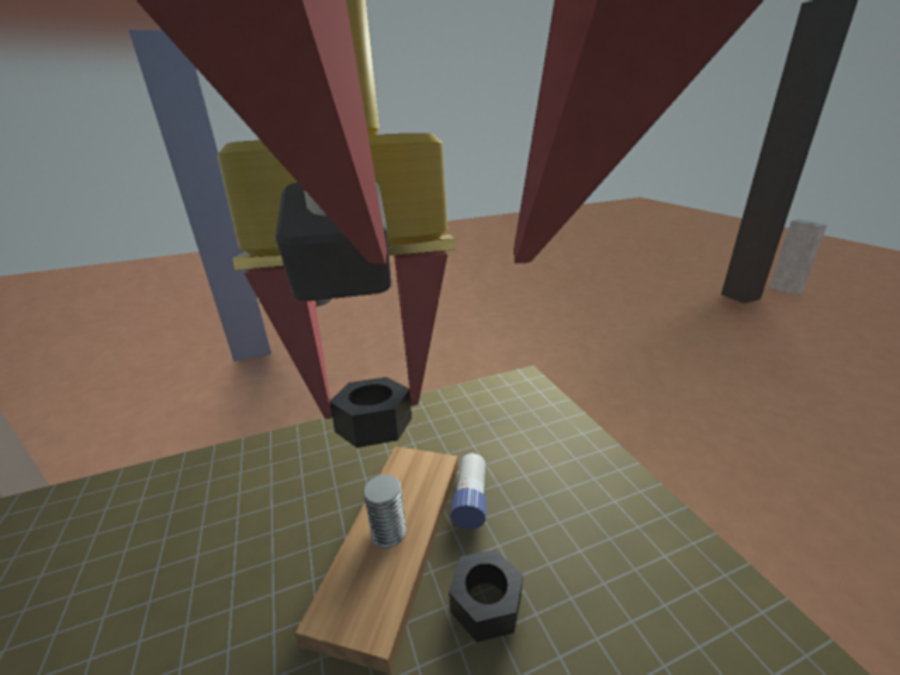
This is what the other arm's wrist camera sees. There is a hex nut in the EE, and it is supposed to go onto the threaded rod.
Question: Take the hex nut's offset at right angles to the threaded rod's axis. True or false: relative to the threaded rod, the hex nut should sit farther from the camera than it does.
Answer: False

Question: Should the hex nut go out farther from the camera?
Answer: No

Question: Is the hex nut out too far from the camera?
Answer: Yes

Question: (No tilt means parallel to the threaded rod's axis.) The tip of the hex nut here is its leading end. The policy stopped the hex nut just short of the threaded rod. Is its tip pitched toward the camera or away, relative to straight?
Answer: Its tip is pitched toward the camera.

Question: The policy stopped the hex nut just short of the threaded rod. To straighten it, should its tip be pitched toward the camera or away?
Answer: Its tip should be pitched away from the camera.

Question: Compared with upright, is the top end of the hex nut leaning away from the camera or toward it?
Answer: away
